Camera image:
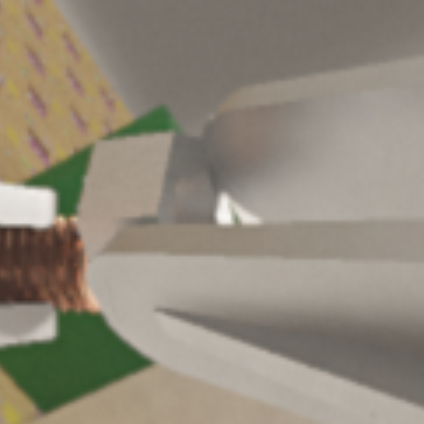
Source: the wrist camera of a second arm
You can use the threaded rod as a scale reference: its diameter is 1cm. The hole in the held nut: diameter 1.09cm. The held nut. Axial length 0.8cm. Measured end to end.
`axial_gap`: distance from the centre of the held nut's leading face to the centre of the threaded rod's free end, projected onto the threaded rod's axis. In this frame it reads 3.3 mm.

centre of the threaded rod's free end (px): x=99, y=264
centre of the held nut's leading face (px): x=118, y=224
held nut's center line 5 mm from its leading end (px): x=163, y=221
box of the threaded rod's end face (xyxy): [82, 219, 114, 310]
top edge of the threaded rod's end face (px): x=98, y=219
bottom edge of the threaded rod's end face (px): x=99, y=310
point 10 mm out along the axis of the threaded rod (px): x=192, y=264
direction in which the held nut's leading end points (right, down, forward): [-0.84, 0.05, 0.54]
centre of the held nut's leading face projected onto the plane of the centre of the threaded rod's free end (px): x=88, y=225

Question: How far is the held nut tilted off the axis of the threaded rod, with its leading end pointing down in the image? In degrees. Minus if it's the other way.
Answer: +3.0

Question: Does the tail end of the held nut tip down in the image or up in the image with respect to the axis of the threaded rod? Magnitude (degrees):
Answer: up, 3.0 deg

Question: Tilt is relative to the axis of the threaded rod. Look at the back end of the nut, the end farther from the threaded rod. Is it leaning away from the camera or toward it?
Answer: Toward it

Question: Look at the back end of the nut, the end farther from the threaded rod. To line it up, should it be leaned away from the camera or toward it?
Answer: Away

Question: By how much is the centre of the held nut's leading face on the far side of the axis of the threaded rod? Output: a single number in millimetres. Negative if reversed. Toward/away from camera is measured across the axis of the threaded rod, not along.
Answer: -3.2

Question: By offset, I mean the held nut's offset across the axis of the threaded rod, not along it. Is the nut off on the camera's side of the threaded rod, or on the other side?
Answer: the camera's side
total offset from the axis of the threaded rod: 5.2 mm
